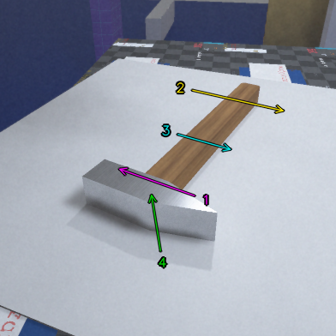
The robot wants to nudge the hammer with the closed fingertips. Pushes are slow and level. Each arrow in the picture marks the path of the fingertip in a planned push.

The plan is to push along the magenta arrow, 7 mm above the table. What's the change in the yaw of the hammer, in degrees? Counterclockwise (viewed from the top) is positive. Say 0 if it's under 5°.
58

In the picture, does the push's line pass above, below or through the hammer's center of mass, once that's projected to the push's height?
Above it

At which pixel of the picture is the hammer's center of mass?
[151, 187]
